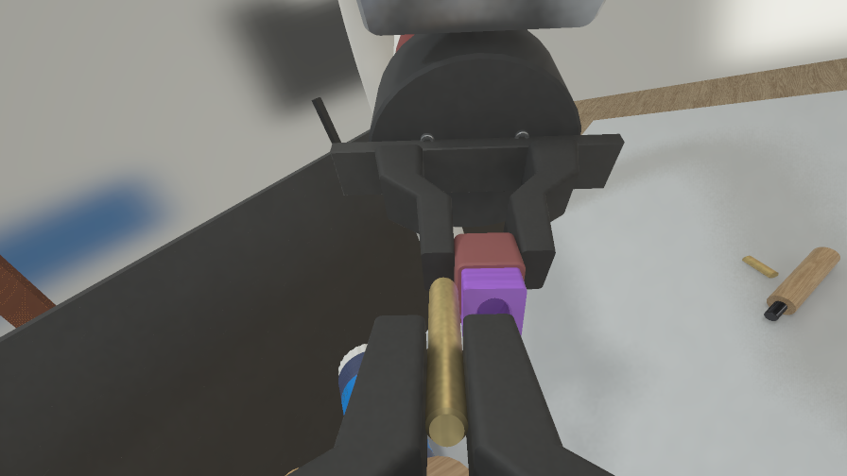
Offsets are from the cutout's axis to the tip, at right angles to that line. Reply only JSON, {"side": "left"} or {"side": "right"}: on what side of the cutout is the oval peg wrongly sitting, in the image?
{"side": "left"}

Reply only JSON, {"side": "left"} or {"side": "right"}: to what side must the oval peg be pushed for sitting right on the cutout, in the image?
{"side": "right"}

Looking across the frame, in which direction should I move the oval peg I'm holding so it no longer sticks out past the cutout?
To the right.

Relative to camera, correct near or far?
Far
